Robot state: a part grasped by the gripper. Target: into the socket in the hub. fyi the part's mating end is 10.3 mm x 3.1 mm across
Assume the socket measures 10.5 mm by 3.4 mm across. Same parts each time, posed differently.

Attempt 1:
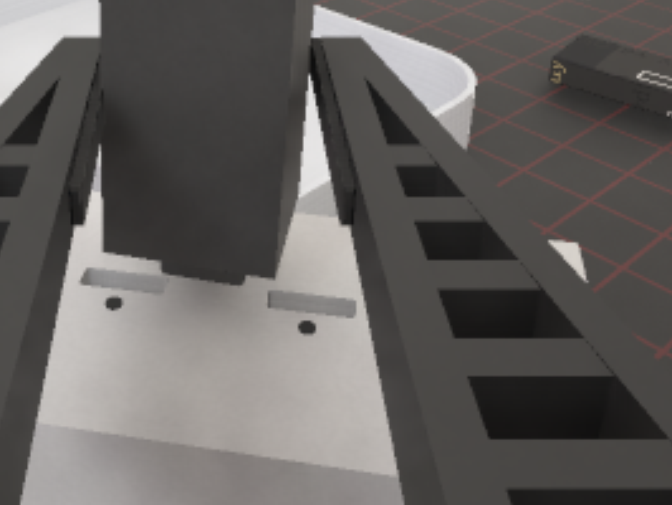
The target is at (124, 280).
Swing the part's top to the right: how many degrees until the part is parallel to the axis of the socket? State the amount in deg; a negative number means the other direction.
-2

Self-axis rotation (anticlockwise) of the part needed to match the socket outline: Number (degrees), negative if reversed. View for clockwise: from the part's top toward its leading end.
2

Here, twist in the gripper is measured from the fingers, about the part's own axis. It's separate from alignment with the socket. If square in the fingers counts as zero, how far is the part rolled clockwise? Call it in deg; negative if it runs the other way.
12

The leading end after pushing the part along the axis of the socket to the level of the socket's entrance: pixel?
(204, 285)

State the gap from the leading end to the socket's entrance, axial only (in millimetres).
1.9

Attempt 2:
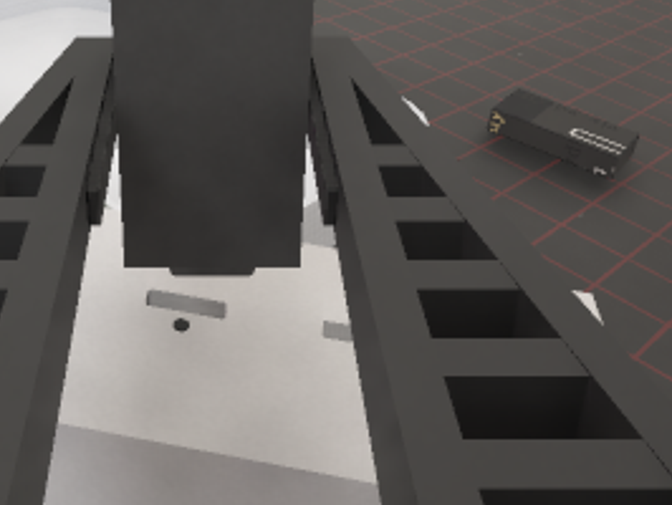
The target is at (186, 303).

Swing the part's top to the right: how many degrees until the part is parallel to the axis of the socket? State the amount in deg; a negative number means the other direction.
7

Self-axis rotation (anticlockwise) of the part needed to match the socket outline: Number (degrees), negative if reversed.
-8

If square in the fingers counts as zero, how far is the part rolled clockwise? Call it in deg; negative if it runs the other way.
0

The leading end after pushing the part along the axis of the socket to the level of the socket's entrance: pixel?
(204, 322)

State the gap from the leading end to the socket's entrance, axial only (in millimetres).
8.4

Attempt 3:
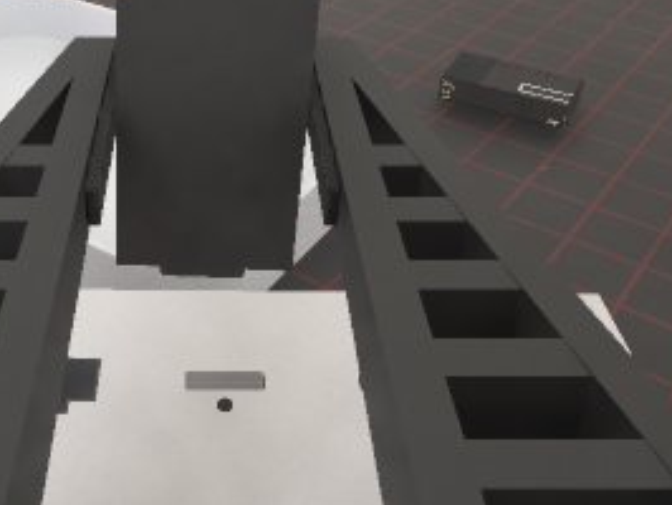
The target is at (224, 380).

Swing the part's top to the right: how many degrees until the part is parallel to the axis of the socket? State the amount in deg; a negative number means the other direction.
-2

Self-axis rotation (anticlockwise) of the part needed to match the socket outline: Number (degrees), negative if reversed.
0

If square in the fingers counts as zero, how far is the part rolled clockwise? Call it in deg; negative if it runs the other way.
0

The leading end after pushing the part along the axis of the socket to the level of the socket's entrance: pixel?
(200, 384)

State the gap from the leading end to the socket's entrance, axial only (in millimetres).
18.6

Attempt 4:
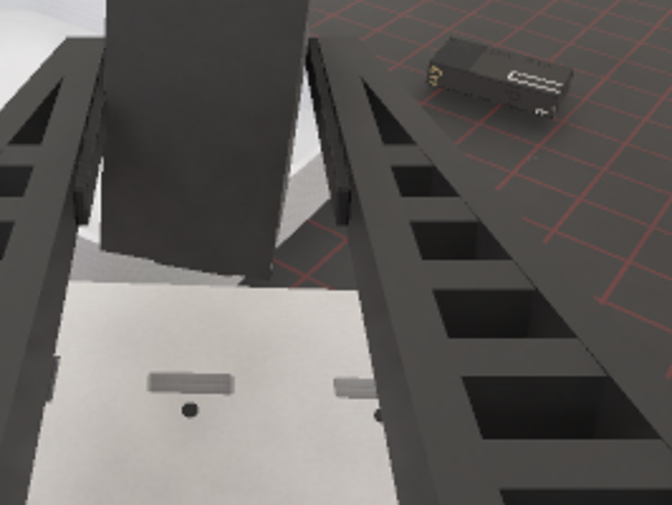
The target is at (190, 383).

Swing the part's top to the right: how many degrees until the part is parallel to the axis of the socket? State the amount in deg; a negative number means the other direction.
-2

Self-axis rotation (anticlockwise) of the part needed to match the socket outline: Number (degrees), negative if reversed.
10

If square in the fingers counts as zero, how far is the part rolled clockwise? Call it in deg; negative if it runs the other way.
10

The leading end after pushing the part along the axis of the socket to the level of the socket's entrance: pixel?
(192, 339)

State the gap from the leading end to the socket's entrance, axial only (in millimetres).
12.5

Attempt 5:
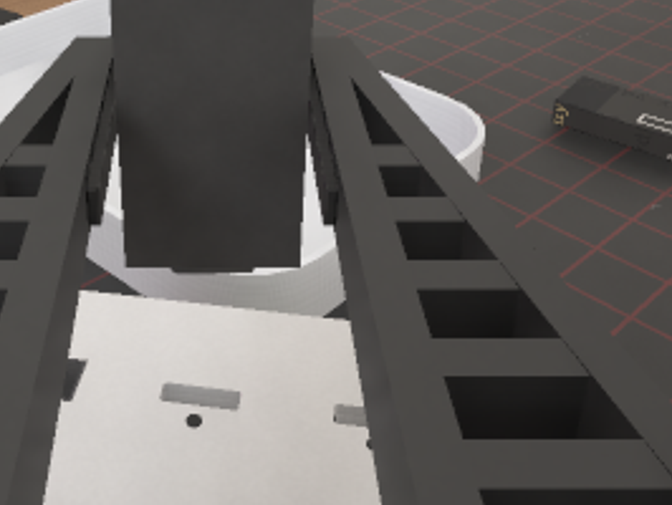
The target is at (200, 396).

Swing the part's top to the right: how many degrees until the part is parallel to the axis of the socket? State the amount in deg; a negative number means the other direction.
0

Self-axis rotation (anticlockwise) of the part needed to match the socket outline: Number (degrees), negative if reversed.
-10

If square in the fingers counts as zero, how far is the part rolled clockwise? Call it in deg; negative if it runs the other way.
0

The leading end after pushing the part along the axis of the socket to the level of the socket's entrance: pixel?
(212, 393)

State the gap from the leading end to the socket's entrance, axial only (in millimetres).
20.9

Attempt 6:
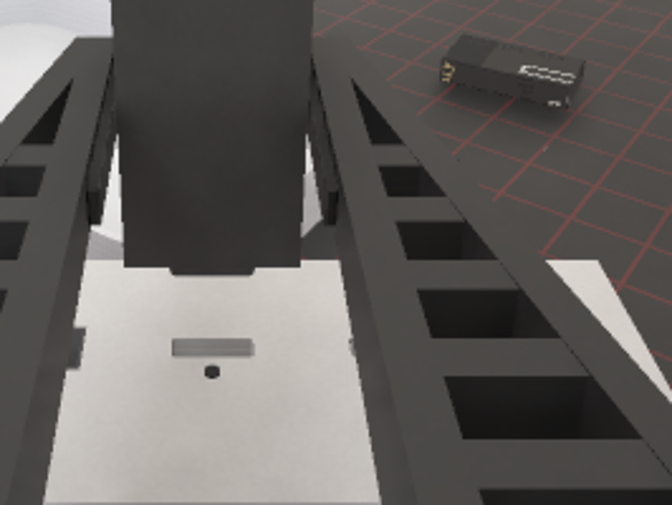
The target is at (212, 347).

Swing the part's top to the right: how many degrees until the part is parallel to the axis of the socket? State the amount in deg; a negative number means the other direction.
0

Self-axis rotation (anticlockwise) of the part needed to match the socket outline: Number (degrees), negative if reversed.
0

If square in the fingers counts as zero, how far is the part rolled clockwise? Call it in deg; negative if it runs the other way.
0

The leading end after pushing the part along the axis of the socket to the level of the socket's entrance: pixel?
(212, 347)

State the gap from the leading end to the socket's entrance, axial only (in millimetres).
12.6

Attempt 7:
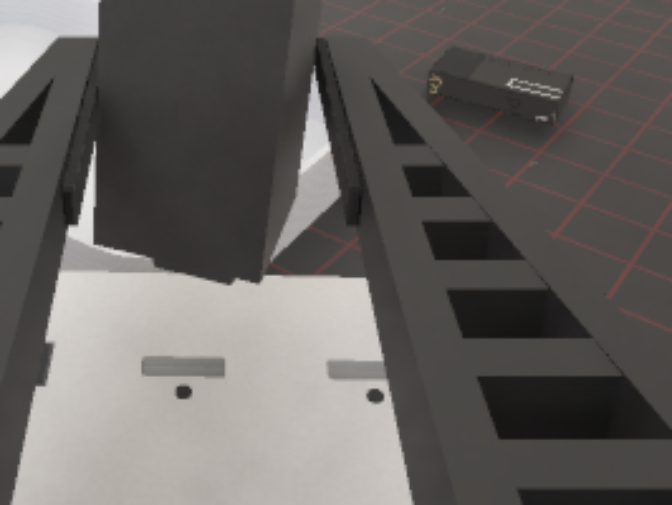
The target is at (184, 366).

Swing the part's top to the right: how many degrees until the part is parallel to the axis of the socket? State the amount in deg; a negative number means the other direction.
-3

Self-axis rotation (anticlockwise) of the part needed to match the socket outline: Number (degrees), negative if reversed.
16

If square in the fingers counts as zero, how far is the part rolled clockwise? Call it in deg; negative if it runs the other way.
16

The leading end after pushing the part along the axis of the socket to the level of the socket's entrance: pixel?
(193, 344)

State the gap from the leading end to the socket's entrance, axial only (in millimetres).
11.8

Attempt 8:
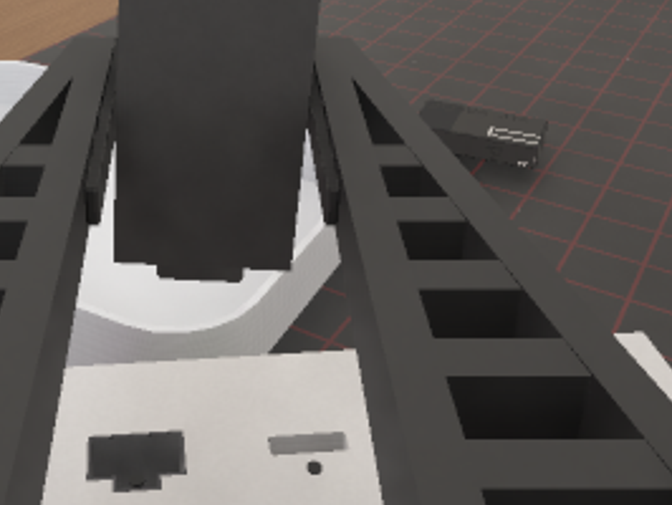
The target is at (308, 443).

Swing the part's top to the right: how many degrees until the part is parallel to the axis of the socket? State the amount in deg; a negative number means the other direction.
-4

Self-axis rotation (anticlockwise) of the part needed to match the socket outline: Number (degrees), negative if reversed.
5

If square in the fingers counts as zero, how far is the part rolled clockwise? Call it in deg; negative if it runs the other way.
0

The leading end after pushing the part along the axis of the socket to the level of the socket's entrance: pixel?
(202, 451)

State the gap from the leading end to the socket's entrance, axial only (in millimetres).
27.9
